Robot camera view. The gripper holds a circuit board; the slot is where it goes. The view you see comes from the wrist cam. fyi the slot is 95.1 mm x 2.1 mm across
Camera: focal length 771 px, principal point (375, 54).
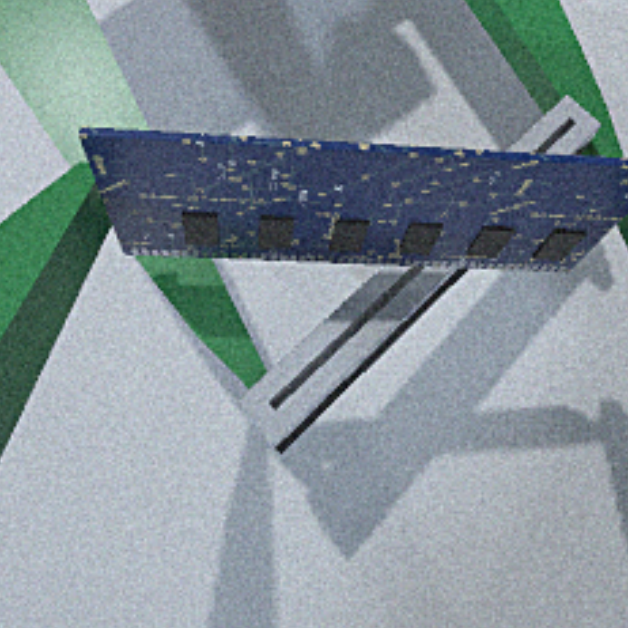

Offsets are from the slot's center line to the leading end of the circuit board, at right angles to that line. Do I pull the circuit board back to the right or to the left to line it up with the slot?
right

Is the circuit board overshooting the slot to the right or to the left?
left

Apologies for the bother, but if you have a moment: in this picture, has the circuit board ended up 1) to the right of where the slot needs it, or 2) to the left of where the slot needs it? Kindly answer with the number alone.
2

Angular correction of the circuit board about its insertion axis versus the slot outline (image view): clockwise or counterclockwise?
counterclockwise

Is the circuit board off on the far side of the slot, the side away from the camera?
No

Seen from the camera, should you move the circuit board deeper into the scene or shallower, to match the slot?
Deeper

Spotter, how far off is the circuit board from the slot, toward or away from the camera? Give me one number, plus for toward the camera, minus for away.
+8.7 mm

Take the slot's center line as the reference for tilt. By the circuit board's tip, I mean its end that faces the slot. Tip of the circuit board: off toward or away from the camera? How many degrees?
Toward, 6°

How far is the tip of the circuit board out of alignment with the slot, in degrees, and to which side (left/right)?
4 degrees, left

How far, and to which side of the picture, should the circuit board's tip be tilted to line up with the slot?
4° to the right

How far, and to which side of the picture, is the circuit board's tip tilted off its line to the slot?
4° to the left
